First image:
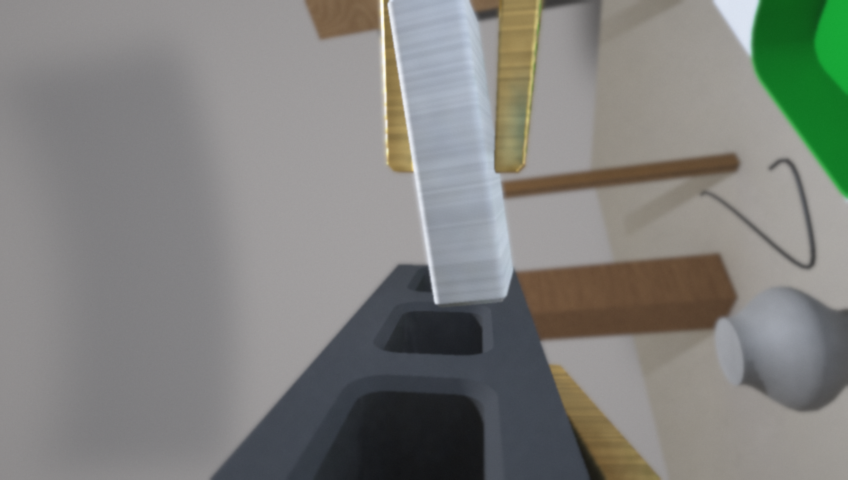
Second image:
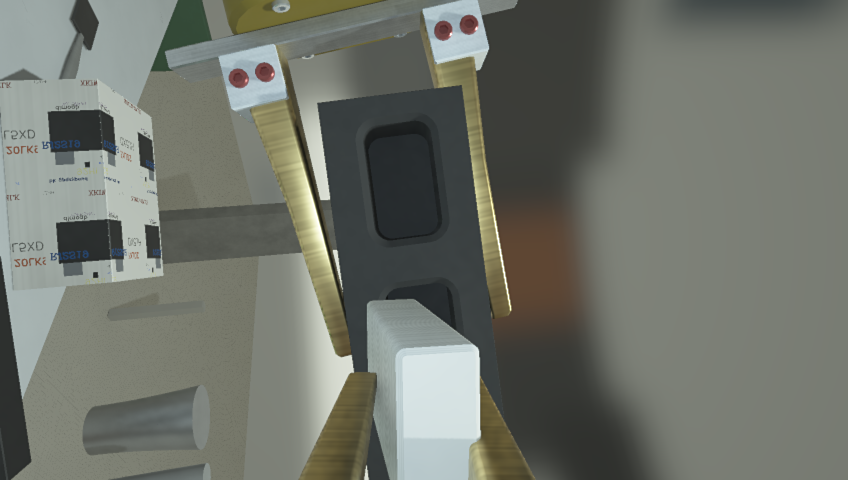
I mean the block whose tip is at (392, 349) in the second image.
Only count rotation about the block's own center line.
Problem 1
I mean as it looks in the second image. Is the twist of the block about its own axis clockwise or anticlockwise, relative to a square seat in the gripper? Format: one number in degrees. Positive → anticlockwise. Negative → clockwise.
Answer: 2
